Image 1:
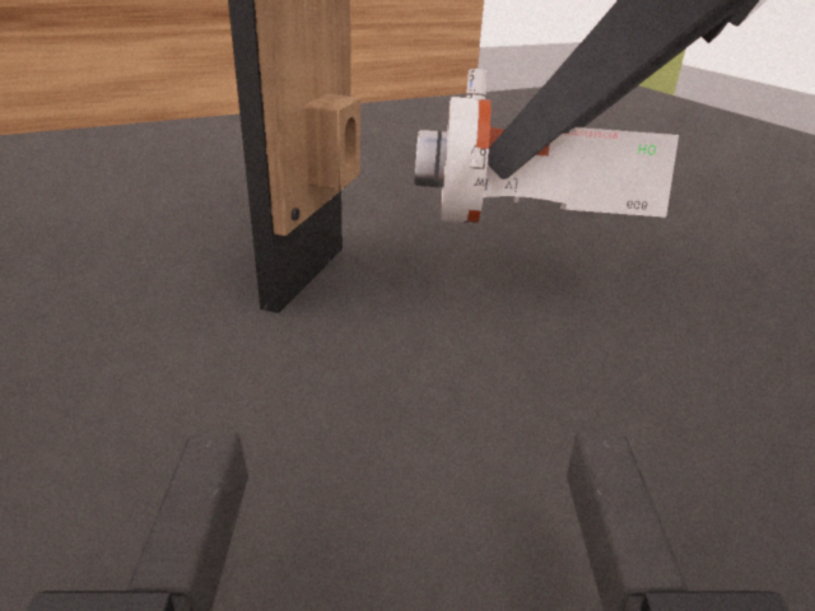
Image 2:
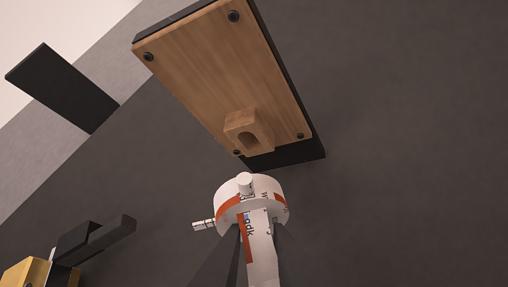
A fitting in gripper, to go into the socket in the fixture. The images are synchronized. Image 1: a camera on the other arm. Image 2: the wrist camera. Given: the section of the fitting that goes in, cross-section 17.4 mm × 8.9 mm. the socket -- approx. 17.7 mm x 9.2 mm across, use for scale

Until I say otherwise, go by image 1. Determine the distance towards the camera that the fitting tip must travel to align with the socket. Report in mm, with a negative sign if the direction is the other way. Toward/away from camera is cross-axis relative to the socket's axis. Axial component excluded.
-1

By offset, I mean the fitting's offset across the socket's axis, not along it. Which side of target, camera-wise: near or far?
Near.

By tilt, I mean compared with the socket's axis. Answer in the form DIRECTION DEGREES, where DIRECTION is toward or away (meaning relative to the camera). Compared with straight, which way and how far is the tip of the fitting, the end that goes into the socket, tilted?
toward 15

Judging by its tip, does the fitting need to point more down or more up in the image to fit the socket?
up

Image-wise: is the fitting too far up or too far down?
Too far down

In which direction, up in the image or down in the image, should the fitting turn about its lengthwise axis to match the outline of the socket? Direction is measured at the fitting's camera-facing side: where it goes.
down
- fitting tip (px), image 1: (416, 158)
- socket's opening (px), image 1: (350, 144)
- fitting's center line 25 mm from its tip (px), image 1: (494, 164)
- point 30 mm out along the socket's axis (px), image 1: (437, 157)
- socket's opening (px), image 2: (250, 141)
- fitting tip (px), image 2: (244, 182)
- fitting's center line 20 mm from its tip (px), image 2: (252, 219)
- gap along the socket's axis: 24 mm
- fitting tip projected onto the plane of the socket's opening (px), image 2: (247, 143)
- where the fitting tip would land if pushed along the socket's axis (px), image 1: (348, 147)
